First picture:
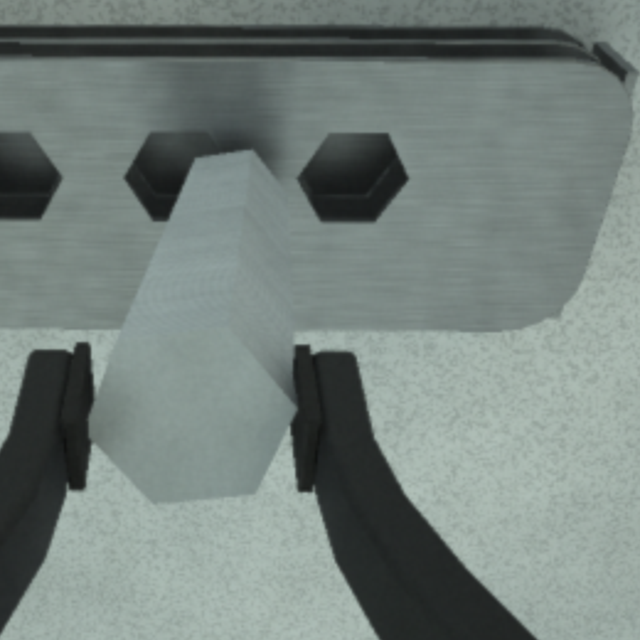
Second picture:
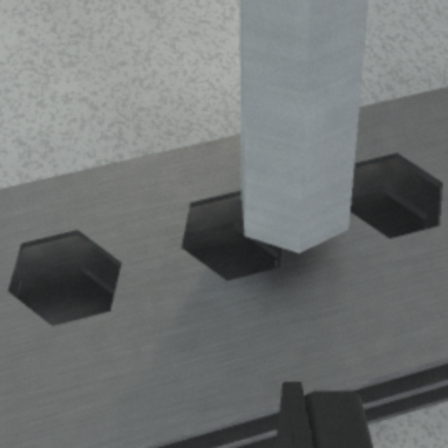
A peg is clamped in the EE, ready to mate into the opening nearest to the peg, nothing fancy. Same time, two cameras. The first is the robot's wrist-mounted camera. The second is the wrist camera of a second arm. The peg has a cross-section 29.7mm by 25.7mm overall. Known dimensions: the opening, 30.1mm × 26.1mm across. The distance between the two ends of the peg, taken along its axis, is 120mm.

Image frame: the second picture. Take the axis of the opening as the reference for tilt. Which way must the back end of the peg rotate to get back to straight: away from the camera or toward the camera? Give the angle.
Toward the camera, 8°
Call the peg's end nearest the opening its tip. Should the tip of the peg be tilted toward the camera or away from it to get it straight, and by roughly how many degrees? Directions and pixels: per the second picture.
Away from the camera, 8°
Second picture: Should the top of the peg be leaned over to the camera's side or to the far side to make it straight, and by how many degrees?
To the camera's side, 8 degrees.
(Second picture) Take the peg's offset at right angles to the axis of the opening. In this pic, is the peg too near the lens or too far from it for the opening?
Too far
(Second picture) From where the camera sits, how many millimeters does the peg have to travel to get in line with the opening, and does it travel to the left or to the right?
13 mm, to the left
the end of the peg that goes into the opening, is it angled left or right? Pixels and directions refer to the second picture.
right
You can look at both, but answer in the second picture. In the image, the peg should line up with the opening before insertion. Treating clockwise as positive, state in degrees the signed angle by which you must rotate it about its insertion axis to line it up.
+10°
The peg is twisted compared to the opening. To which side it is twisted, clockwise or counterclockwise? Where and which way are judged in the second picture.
Counterclockwise
